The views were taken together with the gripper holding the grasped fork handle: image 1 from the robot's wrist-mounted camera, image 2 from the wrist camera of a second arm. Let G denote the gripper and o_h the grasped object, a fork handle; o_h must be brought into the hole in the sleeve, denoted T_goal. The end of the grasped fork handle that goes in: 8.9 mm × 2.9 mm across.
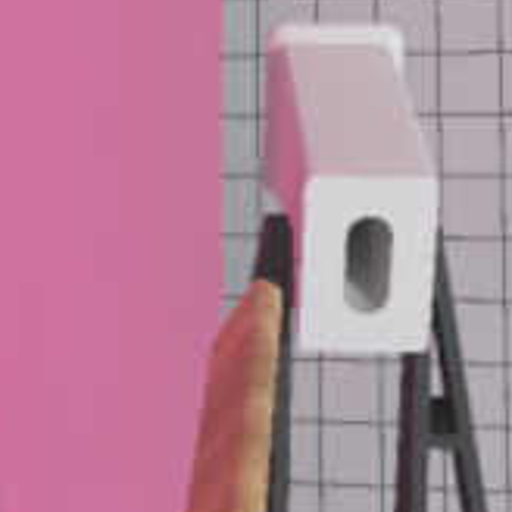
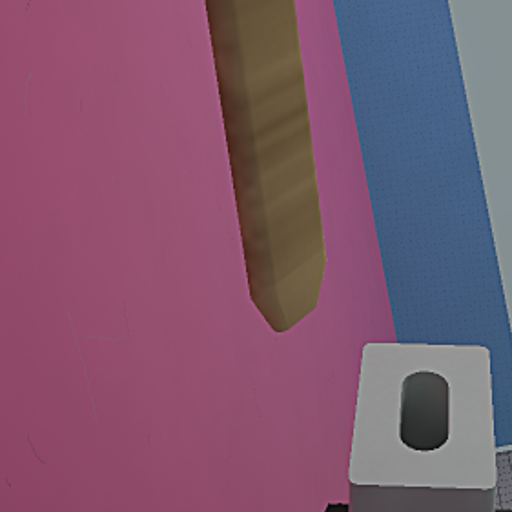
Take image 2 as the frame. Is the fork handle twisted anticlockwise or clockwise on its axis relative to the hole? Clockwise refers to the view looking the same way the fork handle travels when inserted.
clockwise
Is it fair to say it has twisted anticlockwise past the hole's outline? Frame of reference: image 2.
No
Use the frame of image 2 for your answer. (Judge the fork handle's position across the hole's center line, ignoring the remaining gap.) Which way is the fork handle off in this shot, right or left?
It's off to the left.
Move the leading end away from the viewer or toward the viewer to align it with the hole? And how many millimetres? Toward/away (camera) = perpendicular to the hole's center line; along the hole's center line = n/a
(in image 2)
1.9 mm toward
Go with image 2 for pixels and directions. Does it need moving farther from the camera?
No.
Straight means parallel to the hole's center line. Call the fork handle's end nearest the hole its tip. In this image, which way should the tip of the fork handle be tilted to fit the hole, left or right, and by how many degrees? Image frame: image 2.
Left, 5 degrees
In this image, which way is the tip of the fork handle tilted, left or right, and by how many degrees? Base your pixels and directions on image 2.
Right, 5 degrees
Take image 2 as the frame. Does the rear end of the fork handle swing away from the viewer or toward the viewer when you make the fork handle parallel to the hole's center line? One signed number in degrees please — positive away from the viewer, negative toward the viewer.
-4
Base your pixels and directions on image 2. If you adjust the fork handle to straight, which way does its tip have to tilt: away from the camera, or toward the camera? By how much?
Away from the camera, 4 degrees
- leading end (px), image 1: (248, 303)
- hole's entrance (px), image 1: (367, 265)
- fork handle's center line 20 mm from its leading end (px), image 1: (236, 409)
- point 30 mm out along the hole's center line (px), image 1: (409, 441)
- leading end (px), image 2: (294, 316)
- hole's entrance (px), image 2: (424, 409)
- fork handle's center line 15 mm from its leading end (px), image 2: (274, 165)
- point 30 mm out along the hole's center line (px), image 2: (432, 120)
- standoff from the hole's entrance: 9.4 mm
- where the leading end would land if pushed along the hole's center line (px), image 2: (297, 397)
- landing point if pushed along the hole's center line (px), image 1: (244, 255)
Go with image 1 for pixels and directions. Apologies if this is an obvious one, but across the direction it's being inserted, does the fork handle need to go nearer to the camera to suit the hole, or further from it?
further
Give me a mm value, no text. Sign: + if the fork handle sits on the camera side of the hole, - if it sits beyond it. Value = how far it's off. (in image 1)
3.1
